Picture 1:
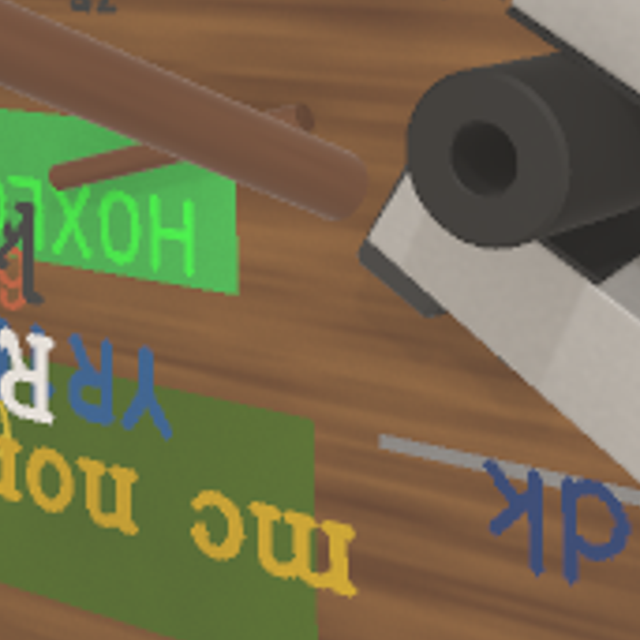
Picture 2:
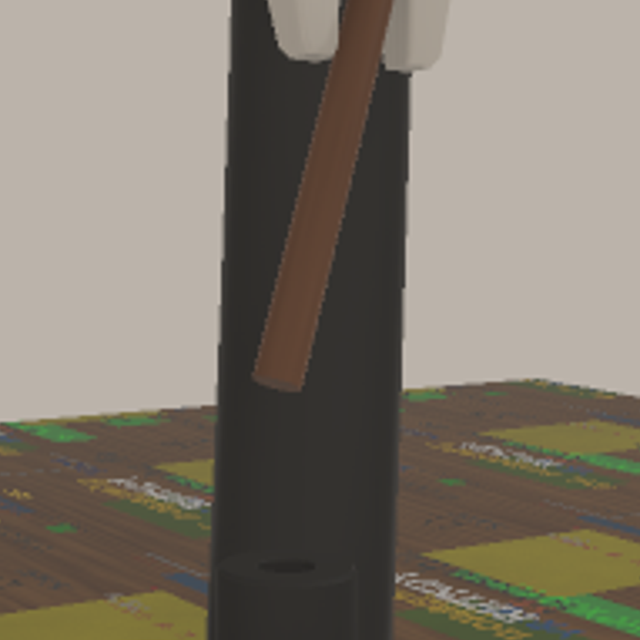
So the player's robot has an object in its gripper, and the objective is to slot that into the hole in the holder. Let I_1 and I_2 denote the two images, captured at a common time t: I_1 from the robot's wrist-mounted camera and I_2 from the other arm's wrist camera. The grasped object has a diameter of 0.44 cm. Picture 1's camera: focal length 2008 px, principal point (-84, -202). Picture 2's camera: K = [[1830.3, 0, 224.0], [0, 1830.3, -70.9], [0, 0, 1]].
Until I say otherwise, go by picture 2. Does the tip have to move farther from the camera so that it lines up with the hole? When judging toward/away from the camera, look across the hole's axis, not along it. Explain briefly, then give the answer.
Picture 2: tip at (276, 384), hole at (286, 565)
Picture 1: tip at (339, 185), hole at (482, 159)
Let g be the gap along the axis, d the offset away from picture 2's camera, and s the offset to the right in picture 2
s ≈ -0.9 mm
In picture 2 it looks 15.0 mm out along the axis: 0.97 g + 0.23 d = 15.0
In picture 1 it looks -0.6 mm across the axis (down is positive): -0.8 d - 0.6 s = -0.6
Solving: g = 15.1 mm, d = 1.4 mm
Answer: No

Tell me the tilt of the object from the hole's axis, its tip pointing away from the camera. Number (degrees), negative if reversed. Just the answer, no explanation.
-19
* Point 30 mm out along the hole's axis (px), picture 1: (222, 226)
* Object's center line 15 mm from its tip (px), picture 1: (180, 118)
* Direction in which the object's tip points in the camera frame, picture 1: [0.74, 0.37, 0.56]
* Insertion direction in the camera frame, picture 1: [0.70, 0.00, 0.72]
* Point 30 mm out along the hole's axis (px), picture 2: (287, 212)
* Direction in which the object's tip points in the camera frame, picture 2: [-0.25, 0.88, -0.41]
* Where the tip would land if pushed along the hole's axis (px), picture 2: (275, 561)
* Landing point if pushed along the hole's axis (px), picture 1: (459, 155)

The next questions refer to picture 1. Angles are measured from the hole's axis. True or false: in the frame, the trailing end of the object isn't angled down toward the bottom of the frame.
True

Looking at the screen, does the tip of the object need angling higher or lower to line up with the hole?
Higher

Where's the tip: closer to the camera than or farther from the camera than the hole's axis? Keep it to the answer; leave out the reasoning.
Farther

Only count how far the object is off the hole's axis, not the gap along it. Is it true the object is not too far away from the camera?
No
